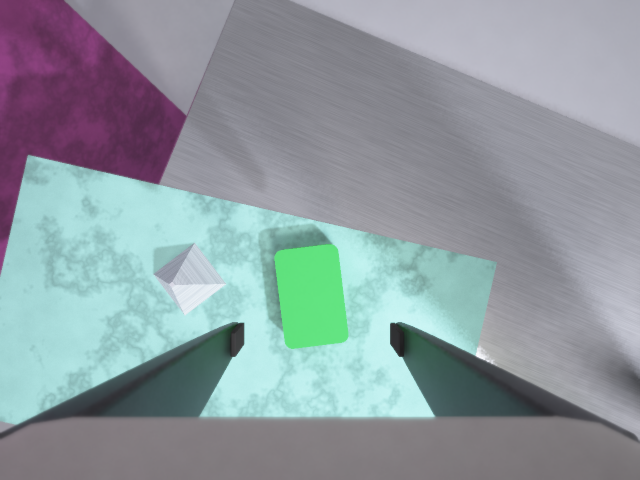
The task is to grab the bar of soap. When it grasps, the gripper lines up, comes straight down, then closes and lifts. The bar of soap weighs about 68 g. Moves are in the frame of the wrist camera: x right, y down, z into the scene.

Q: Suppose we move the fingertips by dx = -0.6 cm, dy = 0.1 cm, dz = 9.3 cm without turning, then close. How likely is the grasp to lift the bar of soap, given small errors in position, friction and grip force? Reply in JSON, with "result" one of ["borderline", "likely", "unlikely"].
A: {"result": "borderline"}

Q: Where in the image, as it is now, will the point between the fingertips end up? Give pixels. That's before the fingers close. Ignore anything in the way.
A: (310, 300)
